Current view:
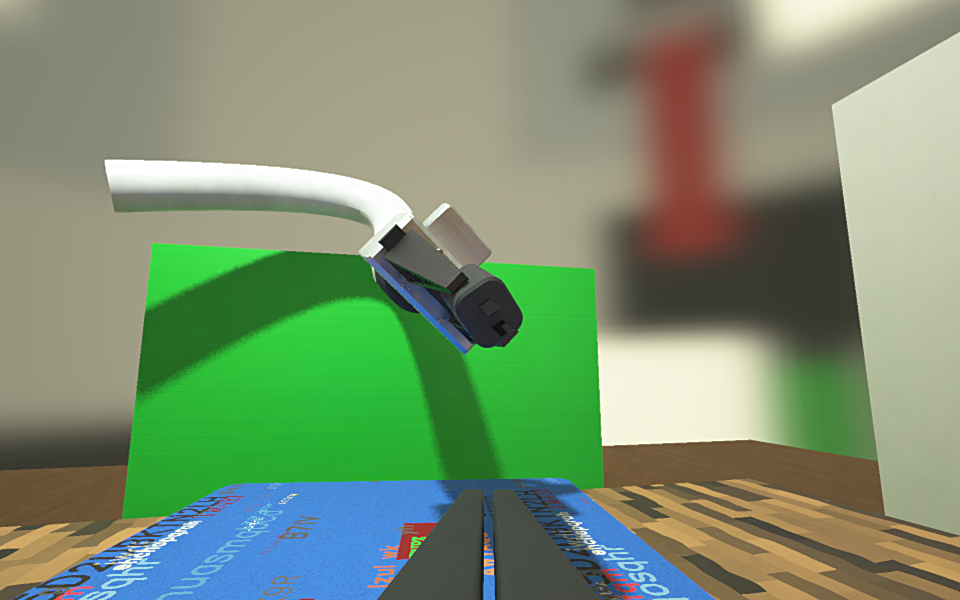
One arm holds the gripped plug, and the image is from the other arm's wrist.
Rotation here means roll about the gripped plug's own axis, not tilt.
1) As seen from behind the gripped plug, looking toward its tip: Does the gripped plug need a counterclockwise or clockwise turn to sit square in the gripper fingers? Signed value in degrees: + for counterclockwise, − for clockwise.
-10
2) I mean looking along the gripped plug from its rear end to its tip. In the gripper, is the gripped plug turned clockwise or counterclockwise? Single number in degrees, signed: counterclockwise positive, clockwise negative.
10
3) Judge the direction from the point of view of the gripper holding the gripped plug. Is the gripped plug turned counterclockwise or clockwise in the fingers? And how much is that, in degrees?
10 degrees counterclockwise
